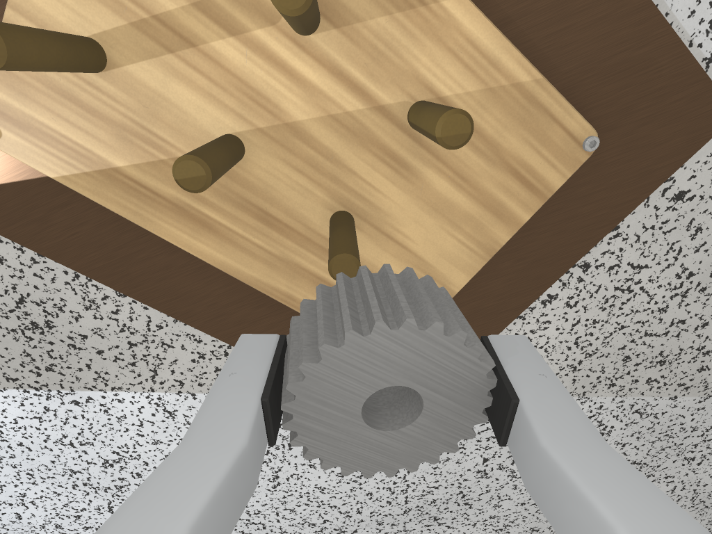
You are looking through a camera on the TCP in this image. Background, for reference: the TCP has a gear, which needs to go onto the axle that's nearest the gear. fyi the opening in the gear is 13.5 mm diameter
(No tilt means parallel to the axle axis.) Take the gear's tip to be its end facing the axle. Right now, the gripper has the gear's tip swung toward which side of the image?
Left

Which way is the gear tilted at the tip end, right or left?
Left

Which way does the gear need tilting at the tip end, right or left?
Right

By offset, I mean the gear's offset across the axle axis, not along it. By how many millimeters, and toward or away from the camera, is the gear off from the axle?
1 mm away from the camera.

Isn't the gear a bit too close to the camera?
No

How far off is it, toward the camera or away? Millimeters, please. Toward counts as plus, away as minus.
-1 mm

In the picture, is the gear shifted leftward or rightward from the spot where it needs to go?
It's shifted rightward.
